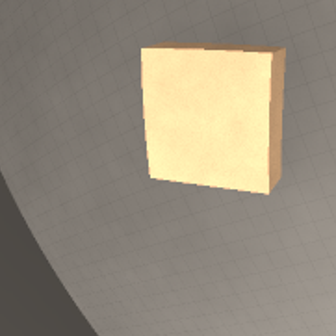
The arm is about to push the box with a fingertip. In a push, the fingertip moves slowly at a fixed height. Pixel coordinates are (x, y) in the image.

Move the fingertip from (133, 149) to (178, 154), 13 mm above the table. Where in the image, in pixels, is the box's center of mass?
(211, 114)

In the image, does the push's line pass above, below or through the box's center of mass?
Below it

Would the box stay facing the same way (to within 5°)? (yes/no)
no
